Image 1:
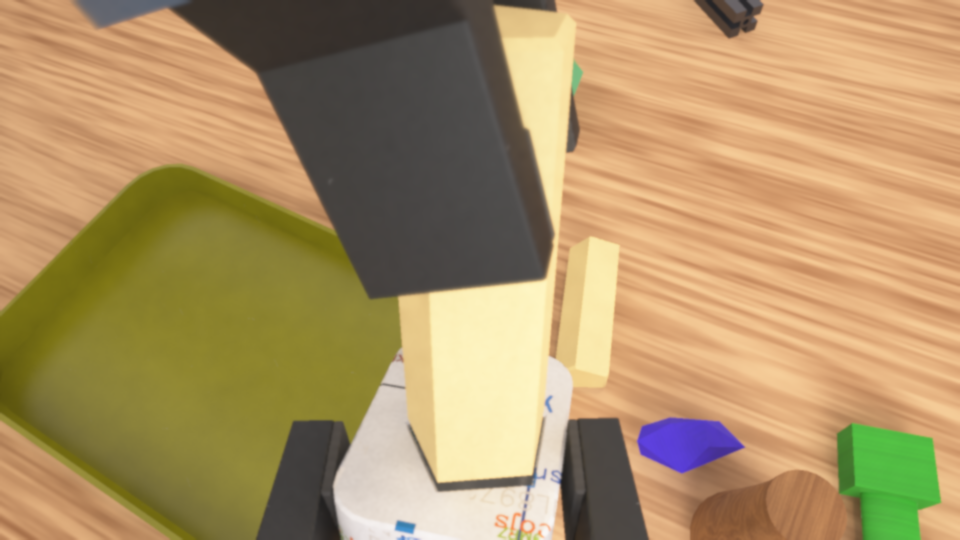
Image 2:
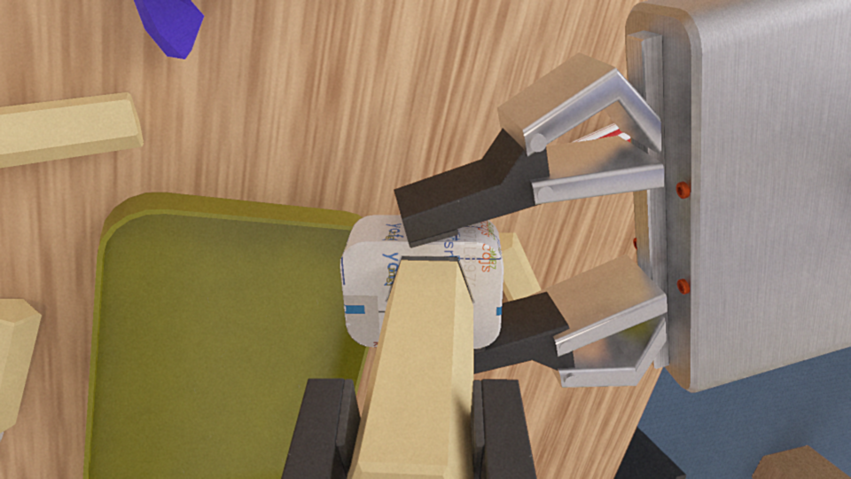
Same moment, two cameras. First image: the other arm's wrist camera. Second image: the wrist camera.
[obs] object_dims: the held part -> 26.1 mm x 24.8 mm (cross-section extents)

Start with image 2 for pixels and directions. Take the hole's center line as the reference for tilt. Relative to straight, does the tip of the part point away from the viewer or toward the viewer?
toward
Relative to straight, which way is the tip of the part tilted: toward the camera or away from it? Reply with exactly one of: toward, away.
toward
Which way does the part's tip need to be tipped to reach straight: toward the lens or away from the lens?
Away from the lens, by 2°.
